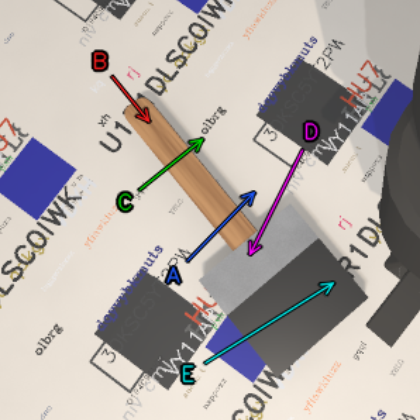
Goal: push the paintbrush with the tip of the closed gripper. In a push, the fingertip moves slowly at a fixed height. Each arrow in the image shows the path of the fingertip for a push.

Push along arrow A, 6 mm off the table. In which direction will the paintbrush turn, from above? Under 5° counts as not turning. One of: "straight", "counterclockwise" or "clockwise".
clockwise
